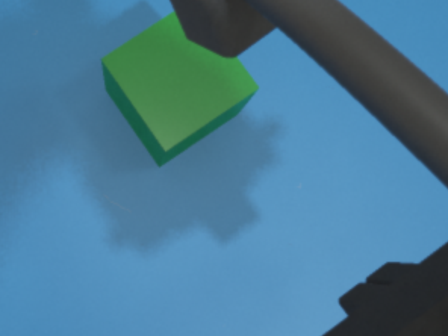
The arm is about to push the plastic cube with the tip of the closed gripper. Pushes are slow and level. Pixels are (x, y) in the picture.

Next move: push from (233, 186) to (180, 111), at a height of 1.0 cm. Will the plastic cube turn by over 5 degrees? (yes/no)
no
